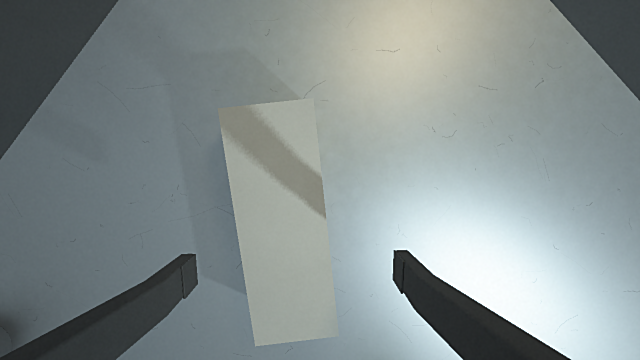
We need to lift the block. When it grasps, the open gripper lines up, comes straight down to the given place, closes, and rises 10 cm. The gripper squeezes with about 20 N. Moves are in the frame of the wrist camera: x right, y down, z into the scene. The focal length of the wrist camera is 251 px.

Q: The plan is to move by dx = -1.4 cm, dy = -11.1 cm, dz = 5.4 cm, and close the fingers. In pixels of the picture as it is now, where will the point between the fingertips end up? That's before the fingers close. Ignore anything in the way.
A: [283, 98]

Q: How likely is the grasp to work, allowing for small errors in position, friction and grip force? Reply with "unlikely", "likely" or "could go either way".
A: unlikely
